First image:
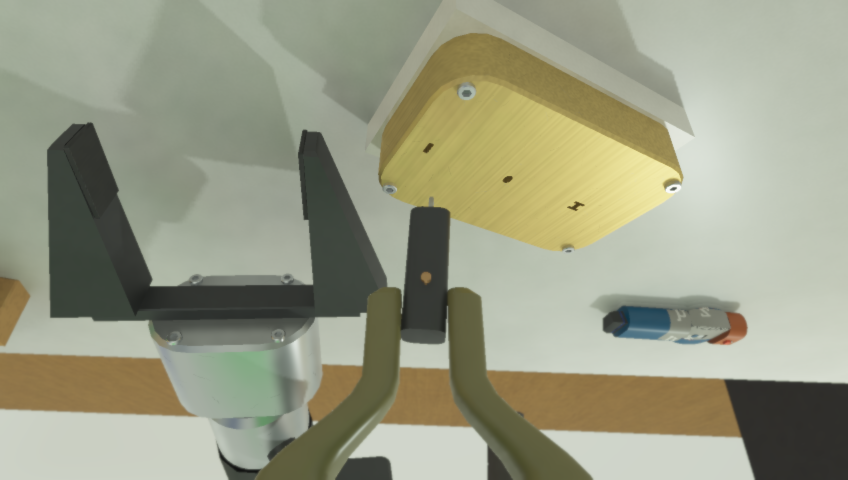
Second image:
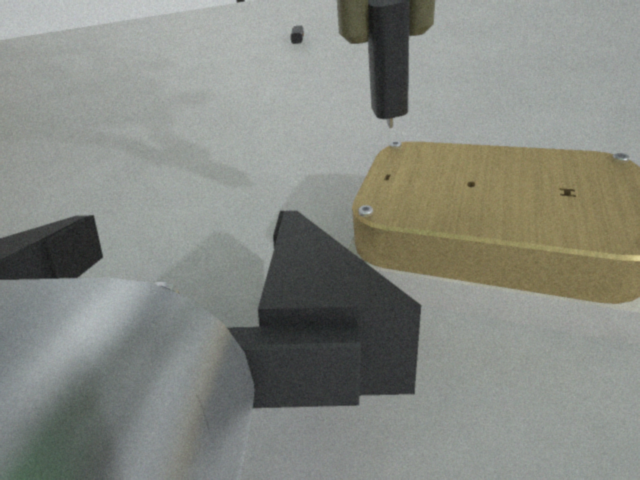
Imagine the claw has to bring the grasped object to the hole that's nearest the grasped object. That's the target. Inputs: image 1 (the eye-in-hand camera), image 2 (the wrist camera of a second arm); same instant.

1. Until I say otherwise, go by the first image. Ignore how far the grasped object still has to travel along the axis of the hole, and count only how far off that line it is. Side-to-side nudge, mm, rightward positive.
-1.1 mm
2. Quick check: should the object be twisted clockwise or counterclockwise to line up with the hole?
clockwise
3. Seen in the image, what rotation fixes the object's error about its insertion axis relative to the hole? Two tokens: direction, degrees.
clockwise 29
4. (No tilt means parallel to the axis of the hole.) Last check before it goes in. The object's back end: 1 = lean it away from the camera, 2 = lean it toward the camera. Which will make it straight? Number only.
2
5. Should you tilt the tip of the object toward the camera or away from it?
away
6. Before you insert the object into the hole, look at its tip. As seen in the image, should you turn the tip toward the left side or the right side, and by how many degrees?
The left side, 2 degrees
